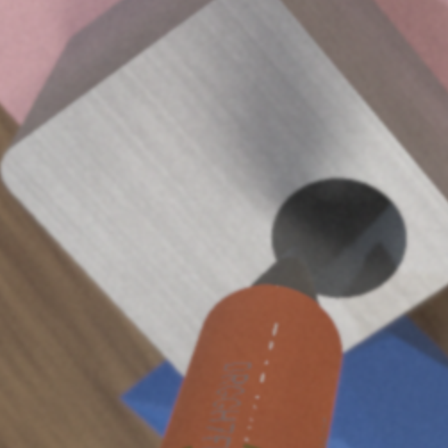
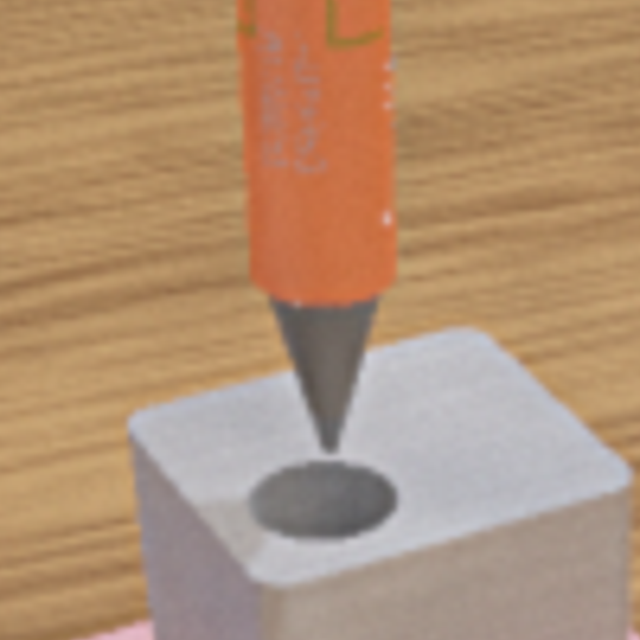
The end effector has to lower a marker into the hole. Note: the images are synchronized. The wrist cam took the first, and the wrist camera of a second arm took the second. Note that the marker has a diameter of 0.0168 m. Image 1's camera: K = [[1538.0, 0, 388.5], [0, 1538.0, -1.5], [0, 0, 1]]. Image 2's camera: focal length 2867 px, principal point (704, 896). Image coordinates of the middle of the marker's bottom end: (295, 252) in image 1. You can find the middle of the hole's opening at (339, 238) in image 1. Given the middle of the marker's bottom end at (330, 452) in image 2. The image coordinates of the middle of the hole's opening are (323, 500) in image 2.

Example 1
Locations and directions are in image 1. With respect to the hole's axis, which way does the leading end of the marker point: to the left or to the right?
right

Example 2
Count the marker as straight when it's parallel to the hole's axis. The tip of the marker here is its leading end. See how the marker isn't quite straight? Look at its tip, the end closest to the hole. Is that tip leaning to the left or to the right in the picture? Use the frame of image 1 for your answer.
Right

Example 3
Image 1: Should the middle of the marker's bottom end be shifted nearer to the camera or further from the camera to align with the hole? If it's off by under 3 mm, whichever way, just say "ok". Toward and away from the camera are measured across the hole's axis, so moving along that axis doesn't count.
ok

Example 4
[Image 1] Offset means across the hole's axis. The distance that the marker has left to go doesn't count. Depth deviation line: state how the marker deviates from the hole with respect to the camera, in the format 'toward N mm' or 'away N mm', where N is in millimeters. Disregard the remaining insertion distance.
away 0.7 mm

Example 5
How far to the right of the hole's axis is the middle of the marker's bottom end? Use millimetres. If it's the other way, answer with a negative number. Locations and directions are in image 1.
-5.5

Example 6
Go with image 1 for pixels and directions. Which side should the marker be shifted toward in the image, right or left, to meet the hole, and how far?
Right, 5.5 mm
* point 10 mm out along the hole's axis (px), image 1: (336, 277)
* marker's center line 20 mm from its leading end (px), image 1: (274, 335)
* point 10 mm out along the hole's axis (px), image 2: (318, 427)
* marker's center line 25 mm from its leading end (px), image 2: (322, 257)
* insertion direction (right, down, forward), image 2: [-0.03, 0.77, 0.64]
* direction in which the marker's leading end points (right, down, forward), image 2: [-0.04, 0.80, 0.59]
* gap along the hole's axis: 3.4 mm
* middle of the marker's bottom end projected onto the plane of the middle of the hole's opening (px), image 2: (331, 476)
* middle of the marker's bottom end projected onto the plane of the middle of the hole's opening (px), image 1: (297, 239)
